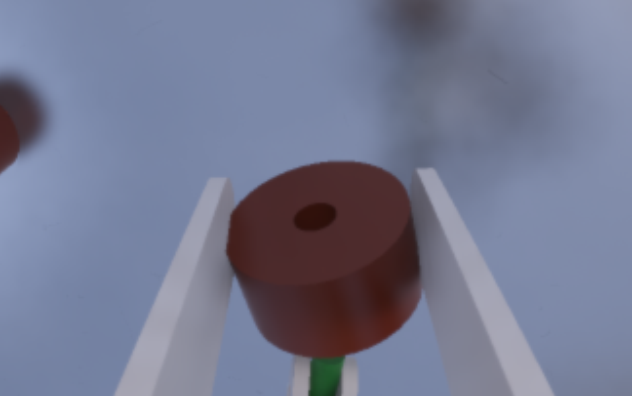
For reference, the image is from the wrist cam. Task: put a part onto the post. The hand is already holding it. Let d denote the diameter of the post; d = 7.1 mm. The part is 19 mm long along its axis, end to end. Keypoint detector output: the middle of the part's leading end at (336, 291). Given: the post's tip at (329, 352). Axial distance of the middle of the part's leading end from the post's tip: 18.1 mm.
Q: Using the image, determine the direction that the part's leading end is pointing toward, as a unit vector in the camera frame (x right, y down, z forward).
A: [0.24, 0.84, 0.49]
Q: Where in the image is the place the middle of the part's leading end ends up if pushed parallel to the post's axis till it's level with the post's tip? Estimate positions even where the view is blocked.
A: (322, 355)
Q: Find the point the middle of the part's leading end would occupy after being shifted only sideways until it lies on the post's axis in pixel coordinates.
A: (343, 288)
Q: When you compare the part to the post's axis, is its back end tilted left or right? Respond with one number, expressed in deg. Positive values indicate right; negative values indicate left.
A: -19
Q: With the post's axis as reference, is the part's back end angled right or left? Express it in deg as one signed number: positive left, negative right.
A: +19
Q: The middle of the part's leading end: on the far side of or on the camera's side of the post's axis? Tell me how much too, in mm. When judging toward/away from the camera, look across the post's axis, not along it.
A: 1 mm to the camera's side
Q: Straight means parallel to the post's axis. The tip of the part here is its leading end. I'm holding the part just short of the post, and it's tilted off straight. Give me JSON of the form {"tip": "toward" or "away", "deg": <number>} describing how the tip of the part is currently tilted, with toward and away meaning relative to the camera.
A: {"tip": "away", "deg": 9}
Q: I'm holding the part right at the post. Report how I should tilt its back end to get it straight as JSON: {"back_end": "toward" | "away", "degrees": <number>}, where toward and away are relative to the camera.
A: {"back_end": "away", "degrees": 9}
